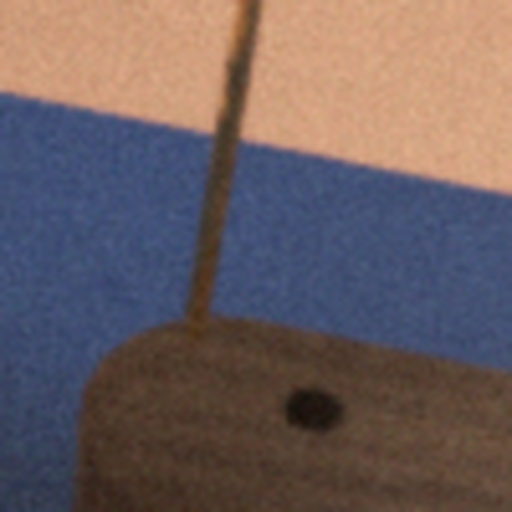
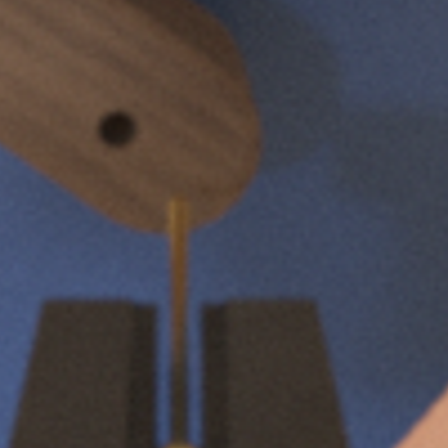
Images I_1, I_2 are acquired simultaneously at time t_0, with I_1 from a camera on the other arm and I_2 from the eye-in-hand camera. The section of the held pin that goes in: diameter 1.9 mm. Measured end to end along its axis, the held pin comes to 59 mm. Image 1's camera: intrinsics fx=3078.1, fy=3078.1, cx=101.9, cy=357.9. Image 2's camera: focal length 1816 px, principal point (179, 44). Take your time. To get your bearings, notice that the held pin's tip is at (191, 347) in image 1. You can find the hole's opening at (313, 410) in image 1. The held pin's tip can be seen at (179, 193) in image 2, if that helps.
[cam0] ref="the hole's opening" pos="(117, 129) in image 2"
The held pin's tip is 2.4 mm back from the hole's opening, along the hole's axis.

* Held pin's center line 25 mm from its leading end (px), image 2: (179, 290)
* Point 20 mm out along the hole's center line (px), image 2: (122, 198)
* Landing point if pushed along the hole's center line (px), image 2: (178, 185)
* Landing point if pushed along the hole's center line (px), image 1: (188, 370)
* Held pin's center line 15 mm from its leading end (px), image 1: (217, 190)
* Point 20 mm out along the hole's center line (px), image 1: (343, 204)

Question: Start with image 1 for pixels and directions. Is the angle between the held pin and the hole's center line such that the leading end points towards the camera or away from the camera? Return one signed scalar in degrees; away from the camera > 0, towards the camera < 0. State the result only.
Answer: -1.6

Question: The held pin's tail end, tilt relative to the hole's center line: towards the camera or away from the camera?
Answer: Away

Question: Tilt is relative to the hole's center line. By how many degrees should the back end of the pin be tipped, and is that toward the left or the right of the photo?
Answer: 2.8°, toward the left.

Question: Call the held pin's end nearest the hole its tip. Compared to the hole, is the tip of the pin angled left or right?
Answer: Left.

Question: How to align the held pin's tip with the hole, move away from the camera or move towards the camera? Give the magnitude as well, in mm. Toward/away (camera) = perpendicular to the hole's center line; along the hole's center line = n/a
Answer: 2.6 mm towards

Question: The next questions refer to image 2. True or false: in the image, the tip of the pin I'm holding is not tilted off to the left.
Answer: True

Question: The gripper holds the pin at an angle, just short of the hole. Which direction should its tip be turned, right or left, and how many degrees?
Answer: Left, 3.2 degrees

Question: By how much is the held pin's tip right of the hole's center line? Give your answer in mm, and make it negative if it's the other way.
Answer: 6.2

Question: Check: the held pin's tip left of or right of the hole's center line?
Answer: Right
